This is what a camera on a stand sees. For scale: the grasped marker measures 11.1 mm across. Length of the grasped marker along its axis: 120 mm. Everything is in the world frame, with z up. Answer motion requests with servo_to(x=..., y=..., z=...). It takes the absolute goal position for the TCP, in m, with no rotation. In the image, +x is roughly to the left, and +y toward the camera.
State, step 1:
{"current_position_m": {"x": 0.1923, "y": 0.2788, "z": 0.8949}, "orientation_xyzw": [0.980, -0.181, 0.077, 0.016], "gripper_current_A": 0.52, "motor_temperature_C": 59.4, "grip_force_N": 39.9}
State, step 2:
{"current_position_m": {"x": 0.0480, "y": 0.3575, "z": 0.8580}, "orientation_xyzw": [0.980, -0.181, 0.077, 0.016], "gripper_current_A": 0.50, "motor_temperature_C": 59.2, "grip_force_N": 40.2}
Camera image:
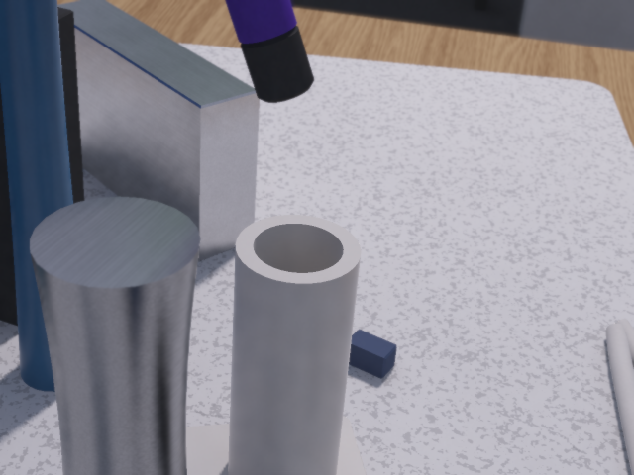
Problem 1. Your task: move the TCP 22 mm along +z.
servo_to(x=0.0480, y=0.3575, z=0.8800)
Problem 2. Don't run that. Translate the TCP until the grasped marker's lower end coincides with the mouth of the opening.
servo_to(x=0.0440, y=0.3582, z=0.8242)
